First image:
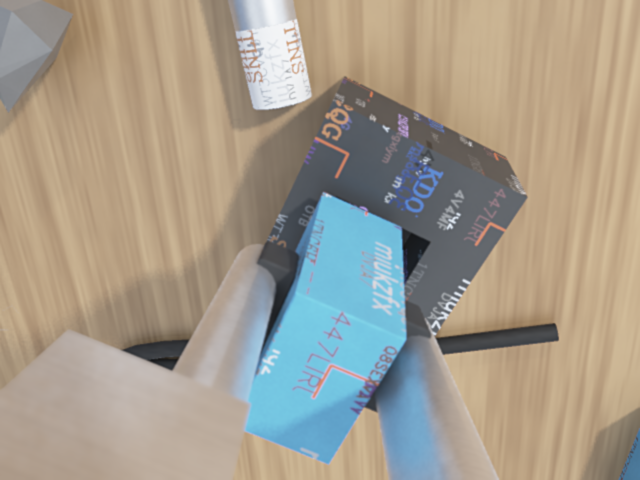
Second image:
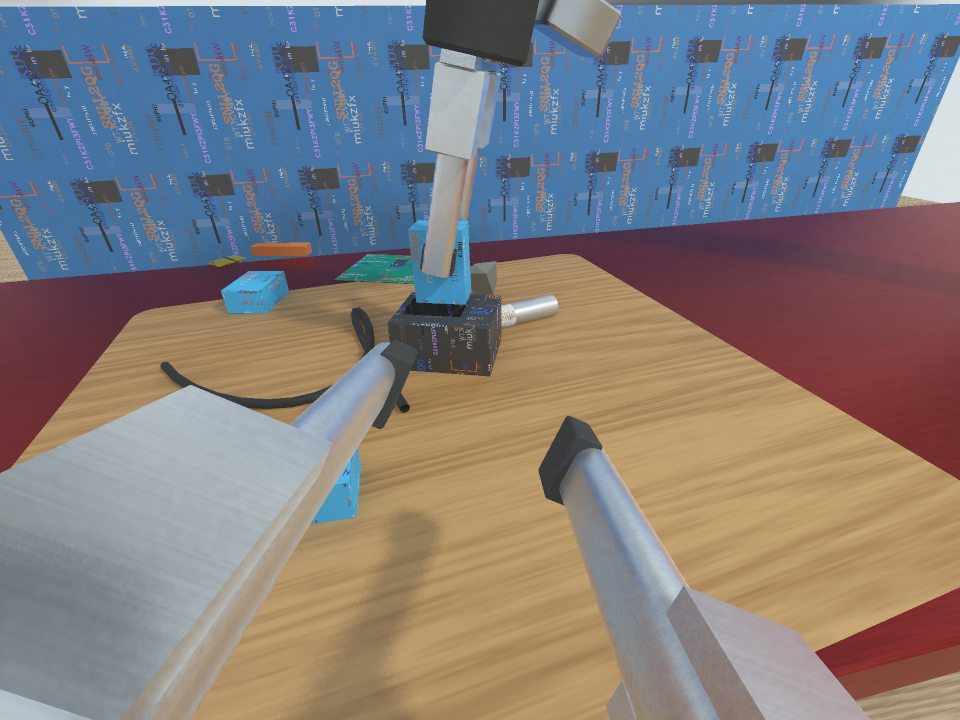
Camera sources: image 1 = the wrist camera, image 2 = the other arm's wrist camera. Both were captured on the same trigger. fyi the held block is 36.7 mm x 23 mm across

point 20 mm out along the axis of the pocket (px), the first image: (344, 315)
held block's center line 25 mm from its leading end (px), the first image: (326, 310)
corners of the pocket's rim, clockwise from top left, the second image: (413, 298), (468, 300), (460, 317), (401, 314)
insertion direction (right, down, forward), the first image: [0.11, -0.42, 0.90]
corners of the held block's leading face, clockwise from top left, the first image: (323, 191), (401, 226), (344, 328), (273, 298)
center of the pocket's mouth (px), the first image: (349, 279)
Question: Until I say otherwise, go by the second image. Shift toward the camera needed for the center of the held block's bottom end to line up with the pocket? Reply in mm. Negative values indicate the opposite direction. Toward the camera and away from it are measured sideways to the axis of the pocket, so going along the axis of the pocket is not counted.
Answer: 5.1
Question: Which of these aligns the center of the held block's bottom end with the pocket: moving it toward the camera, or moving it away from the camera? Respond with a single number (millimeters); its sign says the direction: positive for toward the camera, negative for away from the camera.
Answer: 5.1
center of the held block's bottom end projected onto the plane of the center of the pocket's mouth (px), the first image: (336, 256)
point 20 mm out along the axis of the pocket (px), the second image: (433, 281)
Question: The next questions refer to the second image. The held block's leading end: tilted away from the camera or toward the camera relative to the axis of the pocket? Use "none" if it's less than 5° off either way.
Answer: none
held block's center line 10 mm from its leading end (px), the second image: (443, 284)
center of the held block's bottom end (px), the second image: (444, 297)
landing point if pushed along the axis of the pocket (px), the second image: (444, 303)
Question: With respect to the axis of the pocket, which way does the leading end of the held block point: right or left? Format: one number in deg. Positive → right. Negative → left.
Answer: 0
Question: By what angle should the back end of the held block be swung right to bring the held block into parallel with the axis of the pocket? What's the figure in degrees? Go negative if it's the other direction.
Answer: 0
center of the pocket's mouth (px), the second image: (435, 307)
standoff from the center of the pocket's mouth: 5.1 mm
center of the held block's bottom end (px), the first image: (334, 263)
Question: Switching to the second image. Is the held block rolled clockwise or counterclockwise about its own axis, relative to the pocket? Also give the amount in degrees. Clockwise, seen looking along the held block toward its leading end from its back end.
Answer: 1° counterclockwise
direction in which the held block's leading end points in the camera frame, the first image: [0.09, -0.43, 0.90]
